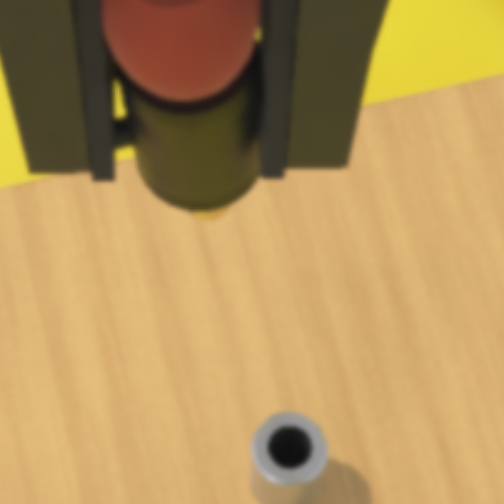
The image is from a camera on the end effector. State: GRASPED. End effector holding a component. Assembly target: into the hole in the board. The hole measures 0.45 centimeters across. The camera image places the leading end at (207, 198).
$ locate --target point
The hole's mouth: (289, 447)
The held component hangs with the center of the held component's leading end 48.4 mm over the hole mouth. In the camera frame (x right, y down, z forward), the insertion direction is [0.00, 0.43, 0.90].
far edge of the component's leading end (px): (209, 174)
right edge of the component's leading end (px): (233, 199)
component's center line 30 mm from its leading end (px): (185, 43)
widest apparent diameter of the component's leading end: 51 px
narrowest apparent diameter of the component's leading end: 48 px
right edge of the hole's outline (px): (312, 448)
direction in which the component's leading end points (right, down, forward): [0.04, 0.37, 0.93]
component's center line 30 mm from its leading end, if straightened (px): (208, 17)
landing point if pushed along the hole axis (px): (207, 387)

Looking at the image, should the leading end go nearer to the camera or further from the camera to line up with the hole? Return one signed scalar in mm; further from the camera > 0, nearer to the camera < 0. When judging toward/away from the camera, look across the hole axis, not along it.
-5.5

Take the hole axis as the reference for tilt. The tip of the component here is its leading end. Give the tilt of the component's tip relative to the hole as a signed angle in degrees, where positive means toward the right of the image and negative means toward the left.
+2°

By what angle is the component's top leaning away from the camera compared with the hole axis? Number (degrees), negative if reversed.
-4

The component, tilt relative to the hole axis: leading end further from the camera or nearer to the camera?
further
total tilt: 4°
